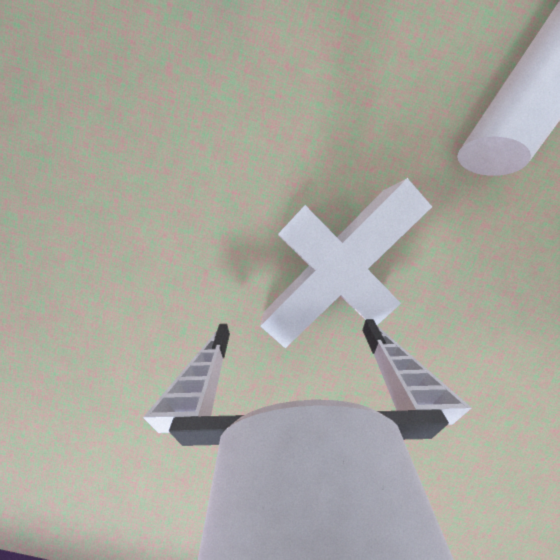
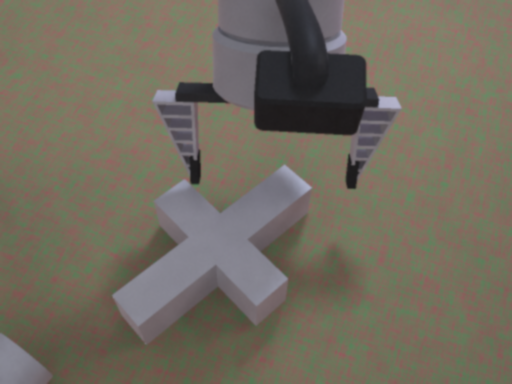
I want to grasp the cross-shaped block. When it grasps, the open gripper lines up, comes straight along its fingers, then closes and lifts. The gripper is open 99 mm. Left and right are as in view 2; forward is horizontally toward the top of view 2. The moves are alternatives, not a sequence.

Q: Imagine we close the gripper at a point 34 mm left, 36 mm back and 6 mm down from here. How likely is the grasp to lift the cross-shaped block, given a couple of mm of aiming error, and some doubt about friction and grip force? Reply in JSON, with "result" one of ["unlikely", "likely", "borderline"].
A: {"result": "unlikely"}

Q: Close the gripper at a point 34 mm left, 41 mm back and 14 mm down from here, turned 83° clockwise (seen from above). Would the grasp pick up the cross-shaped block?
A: Yes

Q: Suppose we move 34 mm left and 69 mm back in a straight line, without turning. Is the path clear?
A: Yes.

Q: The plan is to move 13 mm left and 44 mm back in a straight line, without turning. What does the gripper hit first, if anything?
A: Nothing

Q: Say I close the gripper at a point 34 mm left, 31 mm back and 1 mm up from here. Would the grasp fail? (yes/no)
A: yes

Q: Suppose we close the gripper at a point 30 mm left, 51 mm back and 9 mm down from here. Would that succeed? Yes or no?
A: No

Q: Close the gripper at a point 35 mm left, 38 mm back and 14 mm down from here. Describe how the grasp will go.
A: It's held firmly, and lifts cleanly.

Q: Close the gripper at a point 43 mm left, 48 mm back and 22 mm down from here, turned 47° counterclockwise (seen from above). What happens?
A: A finger hits the cross-shaped block on the way in.

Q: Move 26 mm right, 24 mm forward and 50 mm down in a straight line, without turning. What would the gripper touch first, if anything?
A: The table

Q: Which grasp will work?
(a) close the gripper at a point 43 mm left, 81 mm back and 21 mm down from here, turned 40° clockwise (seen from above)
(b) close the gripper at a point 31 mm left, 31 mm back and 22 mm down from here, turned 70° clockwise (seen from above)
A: (a)

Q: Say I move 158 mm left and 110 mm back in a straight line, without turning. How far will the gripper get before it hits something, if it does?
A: All the way

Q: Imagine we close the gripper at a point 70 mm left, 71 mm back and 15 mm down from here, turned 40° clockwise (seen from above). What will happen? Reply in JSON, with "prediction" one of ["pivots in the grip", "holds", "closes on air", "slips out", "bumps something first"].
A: {"prediction": "holds"}

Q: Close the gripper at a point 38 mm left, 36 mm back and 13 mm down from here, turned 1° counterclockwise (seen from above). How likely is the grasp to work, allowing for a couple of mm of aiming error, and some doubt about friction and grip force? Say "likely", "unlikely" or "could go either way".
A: could go either way

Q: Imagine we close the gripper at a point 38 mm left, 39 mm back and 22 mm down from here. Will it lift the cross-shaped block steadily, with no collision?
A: Yes
